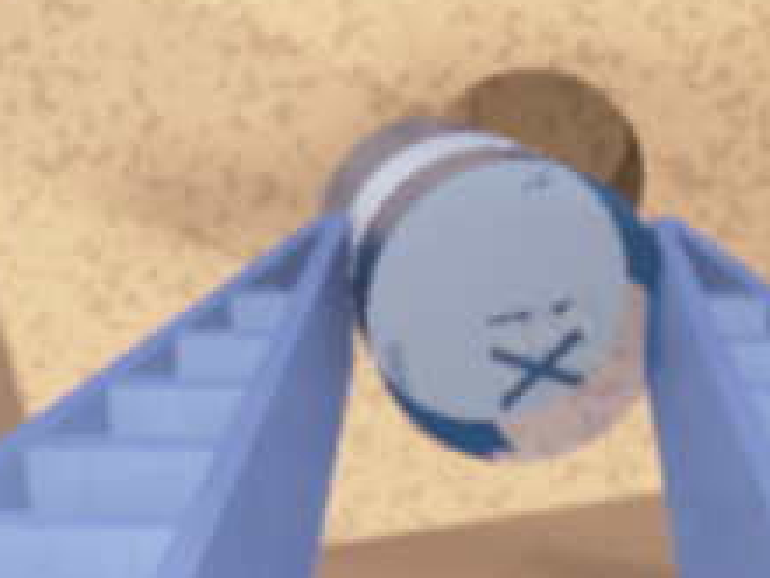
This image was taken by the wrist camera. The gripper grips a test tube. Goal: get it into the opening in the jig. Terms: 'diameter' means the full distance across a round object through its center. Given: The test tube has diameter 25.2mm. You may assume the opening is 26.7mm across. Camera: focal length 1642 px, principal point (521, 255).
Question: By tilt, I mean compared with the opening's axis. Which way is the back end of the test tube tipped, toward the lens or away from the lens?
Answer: Toward the lens
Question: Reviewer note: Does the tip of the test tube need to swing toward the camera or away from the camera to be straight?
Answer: The tip needs to swing 10.5° toward the camera.
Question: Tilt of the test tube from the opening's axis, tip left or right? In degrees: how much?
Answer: left, 9.6°
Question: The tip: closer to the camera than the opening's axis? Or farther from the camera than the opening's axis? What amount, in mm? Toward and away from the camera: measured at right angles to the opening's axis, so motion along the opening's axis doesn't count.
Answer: farther, 5.3 mm
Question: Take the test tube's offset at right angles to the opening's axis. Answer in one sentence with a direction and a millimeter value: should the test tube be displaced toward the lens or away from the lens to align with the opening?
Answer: It should be displaced 5.3 mm toward the lens.
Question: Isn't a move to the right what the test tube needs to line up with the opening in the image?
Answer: Yes
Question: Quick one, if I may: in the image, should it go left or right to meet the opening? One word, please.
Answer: right
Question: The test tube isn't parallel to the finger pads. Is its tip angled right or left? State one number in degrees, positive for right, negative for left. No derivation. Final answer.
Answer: -10.1
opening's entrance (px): (531, 179)
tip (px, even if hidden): (427, 224)
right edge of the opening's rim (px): (644, 185)
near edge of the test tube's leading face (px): (429, 127)
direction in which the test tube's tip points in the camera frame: [-0.19, -0.14, 0.97]
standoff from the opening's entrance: 2.9 mm
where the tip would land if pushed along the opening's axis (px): (428, 217)
